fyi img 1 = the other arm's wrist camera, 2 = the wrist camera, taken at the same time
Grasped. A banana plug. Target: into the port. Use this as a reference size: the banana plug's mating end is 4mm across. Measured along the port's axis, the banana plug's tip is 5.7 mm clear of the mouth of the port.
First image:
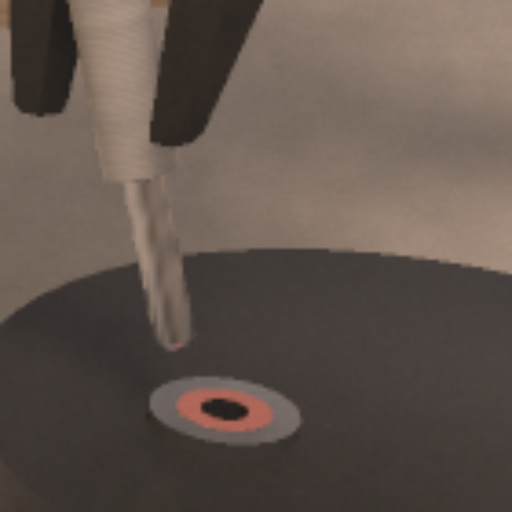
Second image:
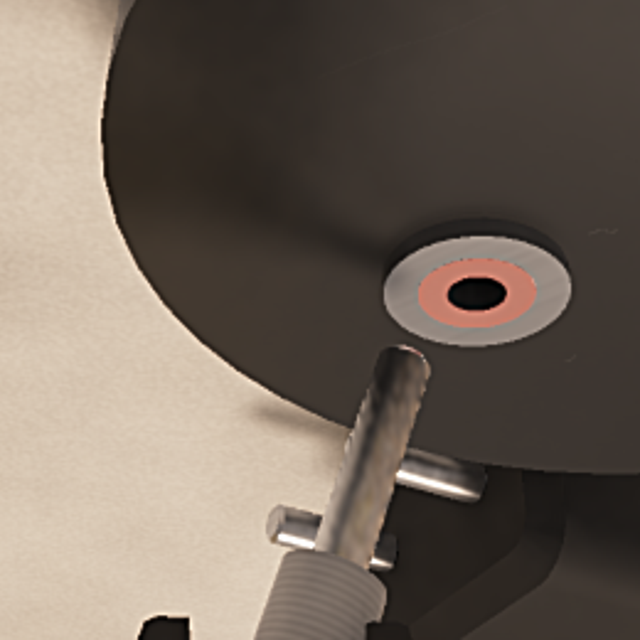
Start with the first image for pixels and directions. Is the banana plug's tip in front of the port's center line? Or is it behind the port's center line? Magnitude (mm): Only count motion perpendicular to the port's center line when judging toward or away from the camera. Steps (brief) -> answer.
The first image: tip at (175, 343), port at (224, 409)
The second image: tip at (406, 356), port at (476, 293)
Let g be the gap along the axis, d the offset away from the first image's camera, and s the offset to the right in the first image
s ≈ -5.4 mm
In the first image it looks 5.8 mm out along the axis: 0.9 g + 0.44 d = 5.8
In the second image it looks 4.3 mm out along the axis: 0.82 g - 0.56 d - 0.12 s = 4.3
Solving: g = 5.6 mm, d = 1.7 mm
Answer: behind, 1.7 mm

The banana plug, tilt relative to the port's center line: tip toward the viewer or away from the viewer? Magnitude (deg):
toward, 5°

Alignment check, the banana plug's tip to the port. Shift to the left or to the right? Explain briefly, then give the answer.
Tip at (175, 343), port at (224, 409)
Gap along the axis ≈ 5.7 mm
Pushed straight in, it lands at (169, 395)
Its miss has a component of 56.7 px to the left
Scale that way ≈ 10.47 px/mm
Offset = 56.7 / 10.47 = 5.4 mm
Answer: right

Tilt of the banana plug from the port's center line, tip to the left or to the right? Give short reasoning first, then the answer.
Tip at (175, 343)
30 mm back along its center line: (118, 51)
If it were straight, that would be at (211, 56)
The difference has a component of 94.0 px to the left
At about 10.83 px/mm, that's 94.0 / 10.83 = 8.7 mm
Its back end leans asin(8.7 / 30) = 17° that way, so its tip points to the right
Answer: right
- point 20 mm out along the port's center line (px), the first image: (249, 222)
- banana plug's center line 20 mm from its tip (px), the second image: (324, 606)
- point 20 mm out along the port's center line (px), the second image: (497, 538)
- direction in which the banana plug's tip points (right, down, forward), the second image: [0.33, -0.68, 0.66]
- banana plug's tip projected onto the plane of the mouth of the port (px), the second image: (403, 294)
